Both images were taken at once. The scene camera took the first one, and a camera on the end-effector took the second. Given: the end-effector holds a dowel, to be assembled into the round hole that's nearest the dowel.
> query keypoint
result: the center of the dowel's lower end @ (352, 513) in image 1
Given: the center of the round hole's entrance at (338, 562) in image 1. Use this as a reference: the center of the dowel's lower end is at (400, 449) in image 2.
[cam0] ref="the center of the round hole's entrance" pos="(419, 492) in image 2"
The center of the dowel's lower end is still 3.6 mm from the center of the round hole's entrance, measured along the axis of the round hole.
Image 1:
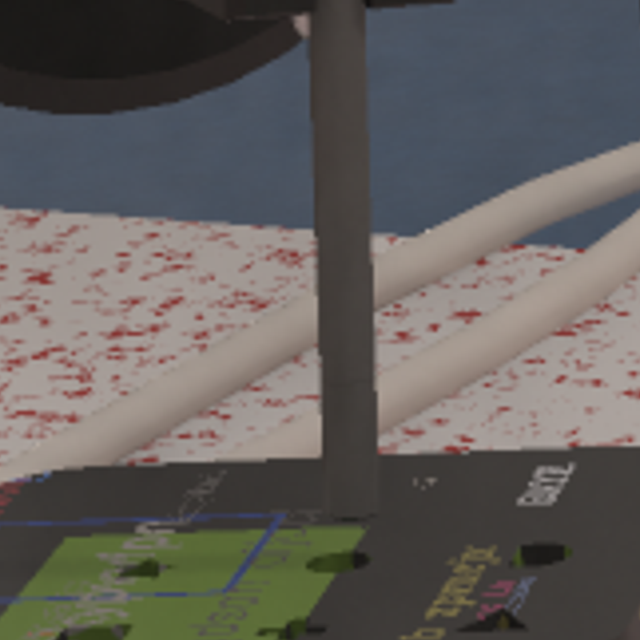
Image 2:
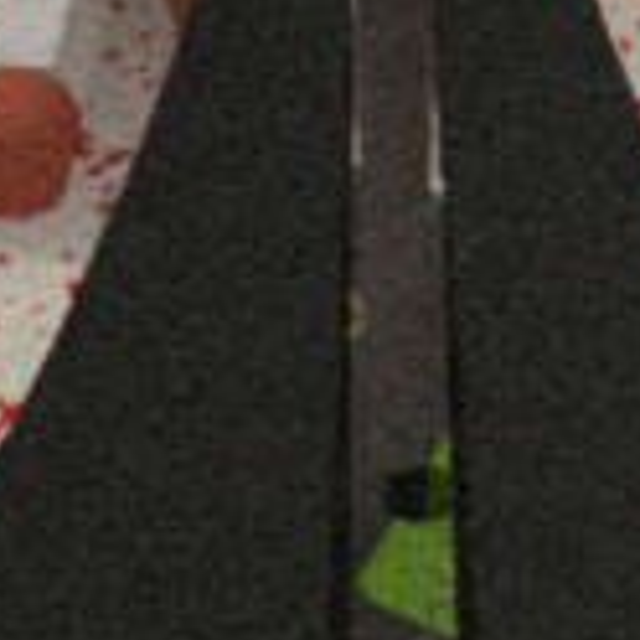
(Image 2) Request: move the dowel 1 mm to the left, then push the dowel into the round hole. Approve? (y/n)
No. That move goes the wrong way. Tilt the dowel's top 4° to the right, pivoting on its tip. Shift the dowel 1 mm to the right. Then slide it straight in.
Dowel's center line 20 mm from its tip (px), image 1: (343, 250)
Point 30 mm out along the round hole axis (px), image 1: (292, 167)
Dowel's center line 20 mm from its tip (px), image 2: (396, 191)
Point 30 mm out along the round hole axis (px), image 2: (455, 113)
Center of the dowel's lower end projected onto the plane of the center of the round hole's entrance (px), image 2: (396, 490)
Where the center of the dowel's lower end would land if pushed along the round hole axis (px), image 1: (357, 559)
